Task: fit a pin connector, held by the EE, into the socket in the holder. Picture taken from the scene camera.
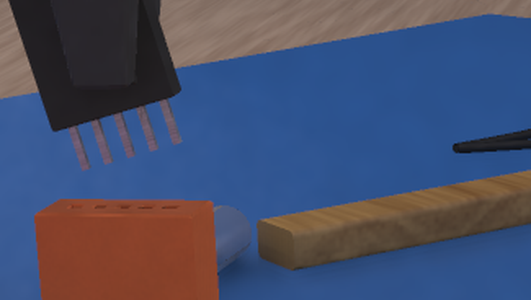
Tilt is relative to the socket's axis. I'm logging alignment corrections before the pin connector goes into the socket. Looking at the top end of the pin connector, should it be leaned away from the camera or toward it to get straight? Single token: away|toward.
toward
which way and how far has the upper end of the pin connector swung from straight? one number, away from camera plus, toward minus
+5°
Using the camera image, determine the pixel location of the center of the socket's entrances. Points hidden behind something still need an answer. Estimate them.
[123, 206]
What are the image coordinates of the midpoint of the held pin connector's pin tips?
[131, 156]
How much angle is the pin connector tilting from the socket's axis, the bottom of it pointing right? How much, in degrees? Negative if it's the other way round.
14
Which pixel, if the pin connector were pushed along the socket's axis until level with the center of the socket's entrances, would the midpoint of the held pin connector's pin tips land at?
[134, 197]
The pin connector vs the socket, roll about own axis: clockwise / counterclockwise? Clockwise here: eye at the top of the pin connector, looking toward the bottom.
counterclockwise
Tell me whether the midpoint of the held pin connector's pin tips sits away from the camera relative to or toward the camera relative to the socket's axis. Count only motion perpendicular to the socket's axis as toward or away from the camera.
away
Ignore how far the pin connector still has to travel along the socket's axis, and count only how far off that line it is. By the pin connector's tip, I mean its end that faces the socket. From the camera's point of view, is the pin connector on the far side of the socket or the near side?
The far side
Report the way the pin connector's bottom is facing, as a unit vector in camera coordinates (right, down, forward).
[0.31, 0.93, 0.18]
